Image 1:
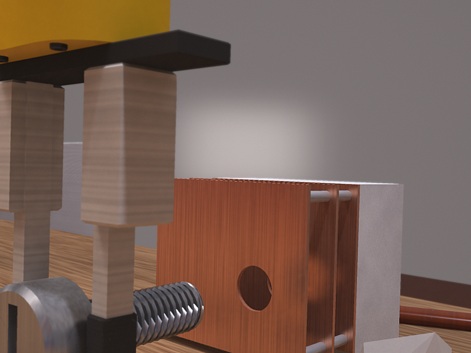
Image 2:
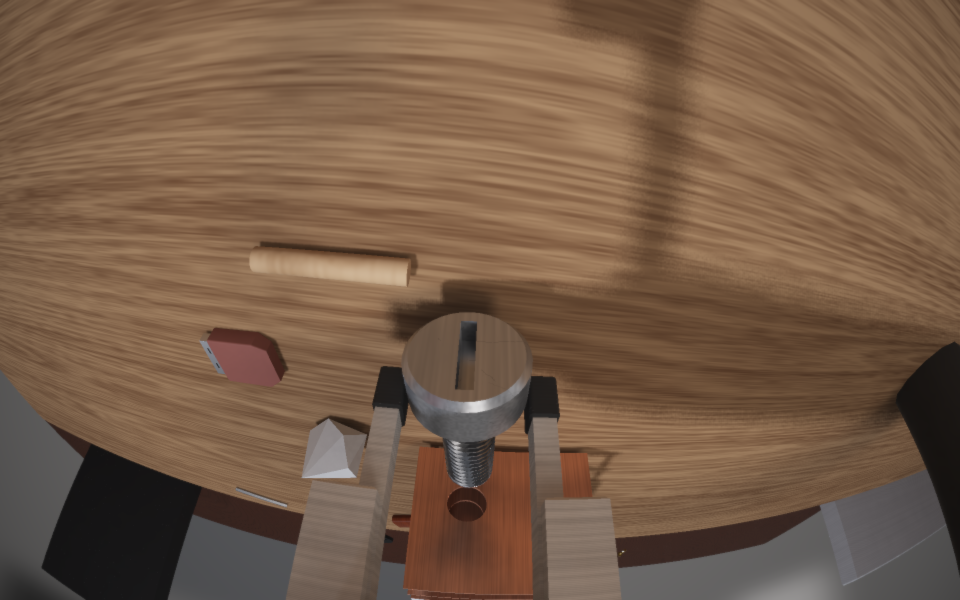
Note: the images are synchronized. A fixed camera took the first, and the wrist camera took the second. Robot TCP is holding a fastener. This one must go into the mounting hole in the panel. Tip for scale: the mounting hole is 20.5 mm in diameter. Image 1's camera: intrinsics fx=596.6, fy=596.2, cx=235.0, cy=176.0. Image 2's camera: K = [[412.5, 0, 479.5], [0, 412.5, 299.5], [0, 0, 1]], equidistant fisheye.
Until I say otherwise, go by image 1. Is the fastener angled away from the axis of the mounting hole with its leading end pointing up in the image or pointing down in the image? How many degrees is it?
up, 1°

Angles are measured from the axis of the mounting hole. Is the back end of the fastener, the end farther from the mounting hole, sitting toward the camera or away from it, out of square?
Toward the camera

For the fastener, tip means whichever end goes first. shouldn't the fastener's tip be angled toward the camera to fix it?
yes

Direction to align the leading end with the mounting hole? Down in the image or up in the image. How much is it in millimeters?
up, 1.3 mm
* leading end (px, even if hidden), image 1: [186, 305]
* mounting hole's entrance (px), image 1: [253, 288]
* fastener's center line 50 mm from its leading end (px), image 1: [82, 330]
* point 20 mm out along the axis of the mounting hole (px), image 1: [223, 294]
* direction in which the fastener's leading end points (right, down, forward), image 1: [0.63, 0.00, 0.78]
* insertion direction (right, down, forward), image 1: [0.66, 0.01, 0.75]
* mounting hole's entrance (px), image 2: [466, 503]
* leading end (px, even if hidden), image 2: [469, 468]
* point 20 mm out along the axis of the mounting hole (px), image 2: [468, 489]
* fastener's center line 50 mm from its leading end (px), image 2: [468, 403]
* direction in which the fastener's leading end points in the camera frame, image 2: [-0.01, 0.75, 0.66]
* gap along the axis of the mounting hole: 41.9 mm
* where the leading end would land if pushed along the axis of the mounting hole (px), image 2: [466, 501]
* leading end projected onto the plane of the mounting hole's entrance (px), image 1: [254, 291]
